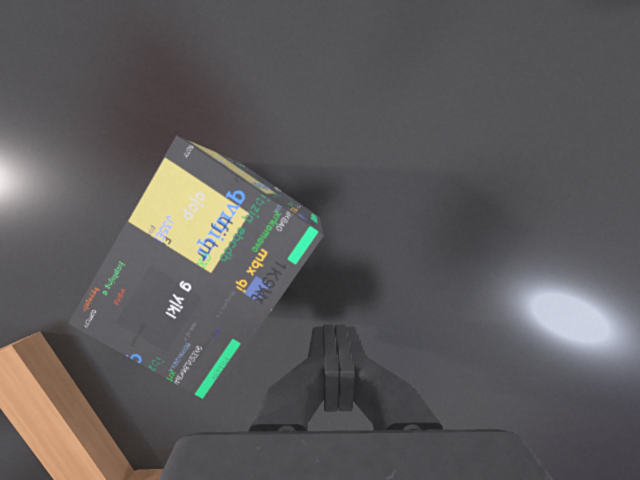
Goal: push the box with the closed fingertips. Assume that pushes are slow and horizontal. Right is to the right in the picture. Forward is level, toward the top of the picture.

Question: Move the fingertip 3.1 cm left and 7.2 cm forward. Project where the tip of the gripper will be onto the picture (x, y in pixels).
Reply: (264, 191)

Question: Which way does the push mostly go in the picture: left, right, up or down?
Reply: up

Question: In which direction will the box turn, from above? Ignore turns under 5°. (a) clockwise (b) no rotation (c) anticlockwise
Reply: c

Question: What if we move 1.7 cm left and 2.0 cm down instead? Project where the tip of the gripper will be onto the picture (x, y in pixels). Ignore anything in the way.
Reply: (300, 322)

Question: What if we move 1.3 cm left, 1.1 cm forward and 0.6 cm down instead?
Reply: (308, 315)
